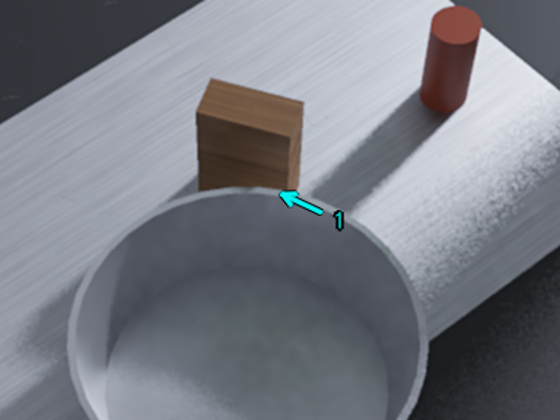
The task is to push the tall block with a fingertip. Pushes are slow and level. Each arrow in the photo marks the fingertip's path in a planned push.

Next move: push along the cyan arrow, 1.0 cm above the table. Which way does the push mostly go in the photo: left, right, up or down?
left

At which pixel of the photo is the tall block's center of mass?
(249, 149)

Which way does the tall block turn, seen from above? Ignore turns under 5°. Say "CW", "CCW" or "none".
none
